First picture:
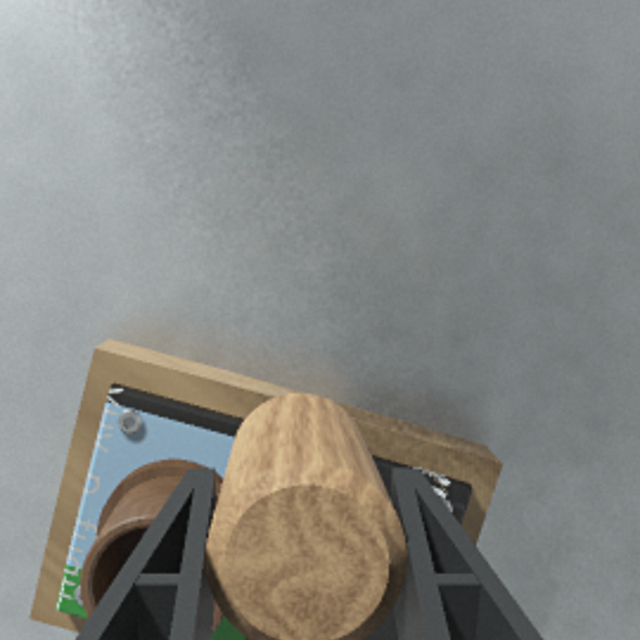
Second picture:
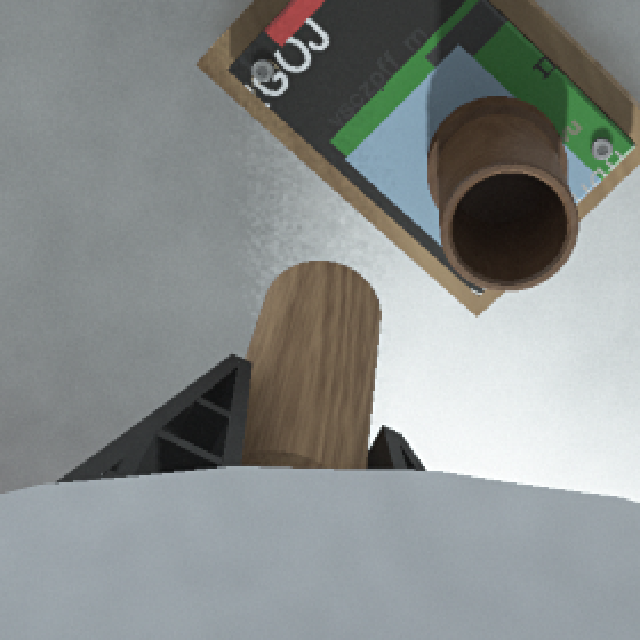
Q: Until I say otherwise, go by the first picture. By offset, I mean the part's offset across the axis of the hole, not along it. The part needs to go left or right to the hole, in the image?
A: Left

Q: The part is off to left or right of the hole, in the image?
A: Right

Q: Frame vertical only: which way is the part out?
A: Toward the top

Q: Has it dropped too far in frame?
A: No
